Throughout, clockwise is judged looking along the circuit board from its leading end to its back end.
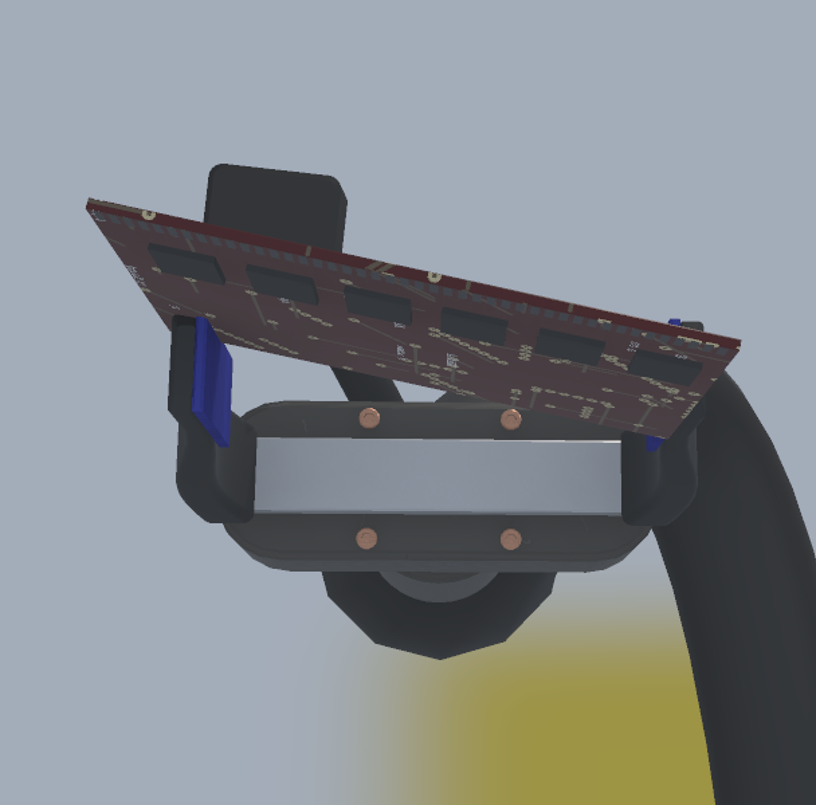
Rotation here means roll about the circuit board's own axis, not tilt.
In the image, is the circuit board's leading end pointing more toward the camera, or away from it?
Toward
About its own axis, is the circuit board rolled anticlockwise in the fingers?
No
